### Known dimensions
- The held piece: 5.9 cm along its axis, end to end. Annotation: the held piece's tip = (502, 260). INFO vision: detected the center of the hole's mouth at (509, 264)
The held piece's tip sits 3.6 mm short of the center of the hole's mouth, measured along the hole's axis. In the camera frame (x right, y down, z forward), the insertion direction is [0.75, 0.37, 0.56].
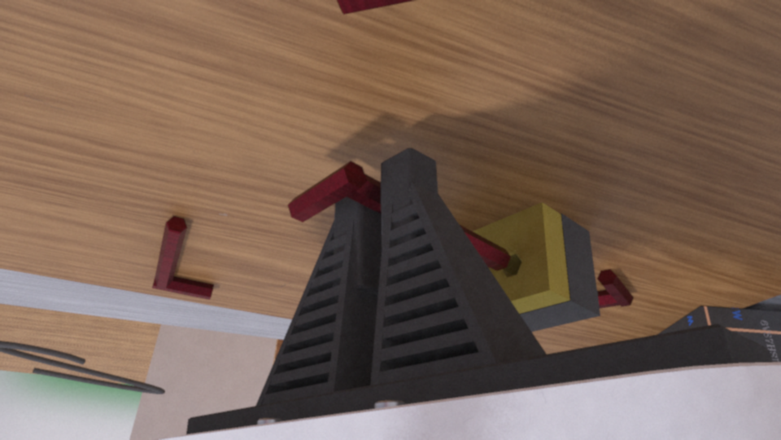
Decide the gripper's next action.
It's lined up and straight, so push it straight in.
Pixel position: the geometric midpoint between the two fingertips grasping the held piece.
(383, 174)
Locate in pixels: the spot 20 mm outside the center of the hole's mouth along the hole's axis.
(463, 240)
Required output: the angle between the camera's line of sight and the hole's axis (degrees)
43
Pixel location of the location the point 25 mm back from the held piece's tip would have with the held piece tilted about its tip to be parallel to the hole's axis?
(440, 228)
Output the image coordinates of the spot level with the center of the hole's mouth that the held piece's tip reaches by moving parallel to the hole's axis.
(510, 264)
